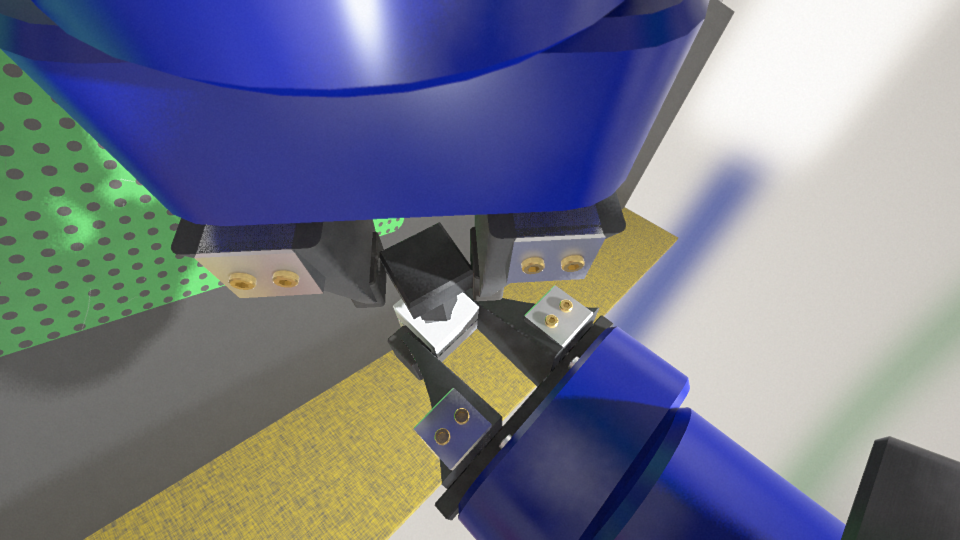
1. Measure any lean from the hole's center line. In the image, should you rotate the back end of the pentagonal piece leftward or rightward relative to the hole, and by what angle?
Rightward, 3°

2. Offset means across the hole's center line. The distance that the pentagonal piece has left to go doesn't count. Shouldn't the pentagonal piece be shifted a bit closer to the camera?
No

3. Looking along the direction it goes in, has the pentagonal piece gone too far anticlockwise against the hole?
No

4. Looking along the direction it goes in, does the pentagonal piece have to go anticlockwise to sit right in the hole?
Yes
